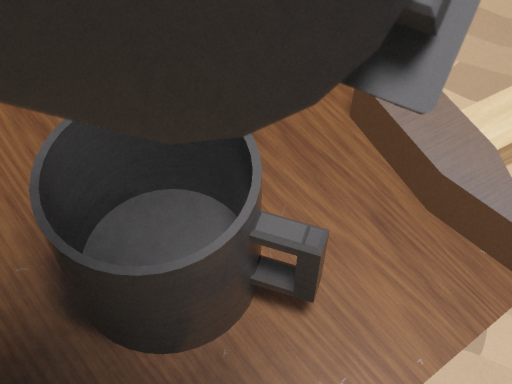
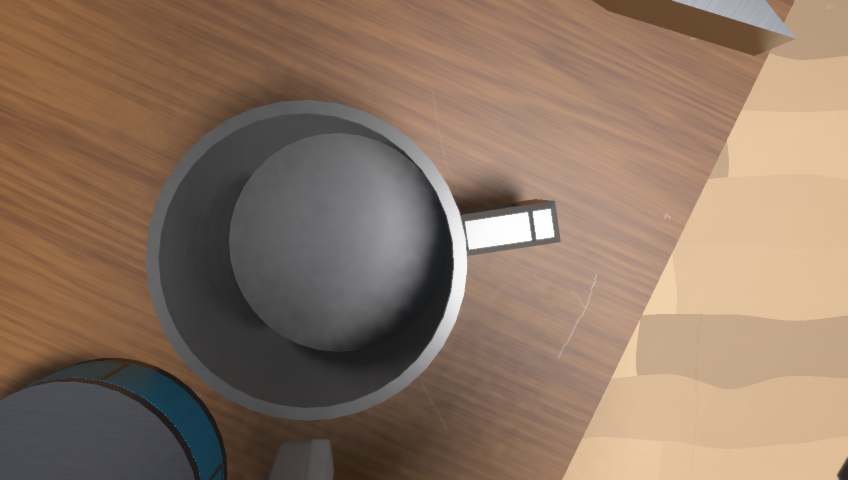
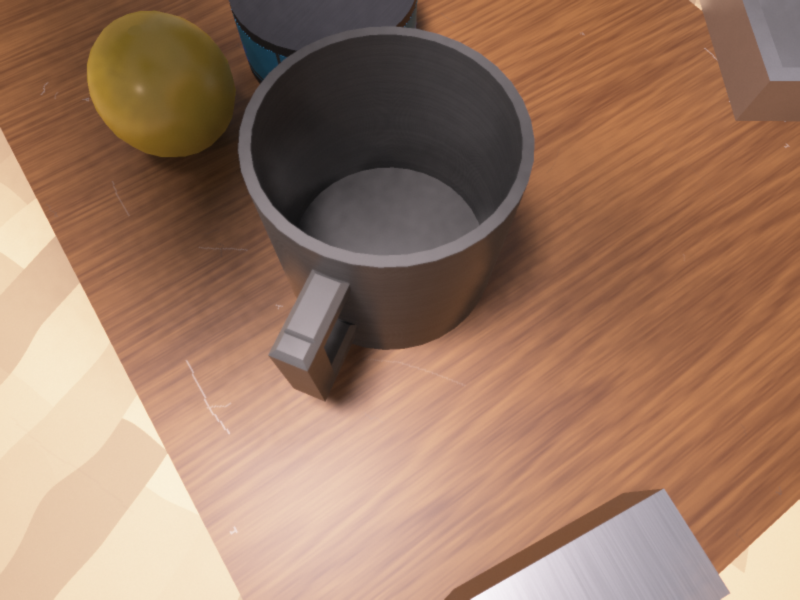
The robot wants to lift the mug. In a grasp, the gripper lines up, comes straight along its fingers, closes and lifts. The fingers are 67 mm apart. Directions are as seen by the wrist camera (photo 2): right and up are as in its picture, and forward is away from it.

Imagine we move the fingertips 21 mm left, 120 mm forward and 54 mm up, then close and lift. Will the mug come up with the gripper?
Yes.

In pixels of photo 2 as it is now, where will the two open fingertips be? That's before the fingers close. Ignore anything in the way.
[310, 149] and [539, 151]

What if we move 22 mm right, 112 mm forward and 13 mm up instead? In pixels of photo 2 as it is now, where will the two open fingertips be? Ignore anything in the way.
[459, 292] and [699, 294]
